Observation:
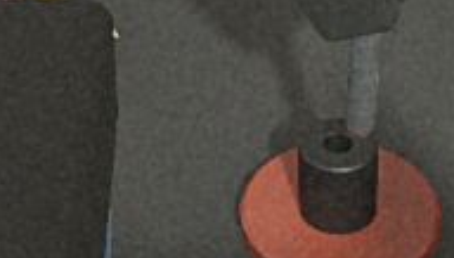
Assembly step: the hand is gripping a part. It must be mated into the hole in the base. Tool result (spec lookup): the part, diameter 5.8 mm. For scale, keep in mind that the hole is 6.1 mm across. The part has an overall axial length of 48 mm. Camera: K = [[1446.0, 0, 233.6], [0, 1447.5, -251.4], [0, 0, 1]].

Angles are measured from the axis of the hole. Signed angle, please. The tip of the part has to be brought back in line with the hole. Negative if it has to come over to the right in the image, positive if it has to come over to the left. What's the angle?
-3°
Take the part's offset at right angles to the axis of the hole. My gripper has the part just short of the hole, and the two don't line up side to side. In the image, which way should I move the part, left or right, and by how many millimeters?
Left, 4.3 mm
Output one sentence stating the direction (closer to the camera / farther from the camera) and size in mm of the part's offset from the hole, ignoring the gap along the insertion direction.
The part is 10.1 mm closer to the camera.
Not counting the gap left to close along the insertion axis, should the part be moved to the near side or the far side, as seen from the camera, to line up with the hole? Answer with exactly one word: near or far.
far
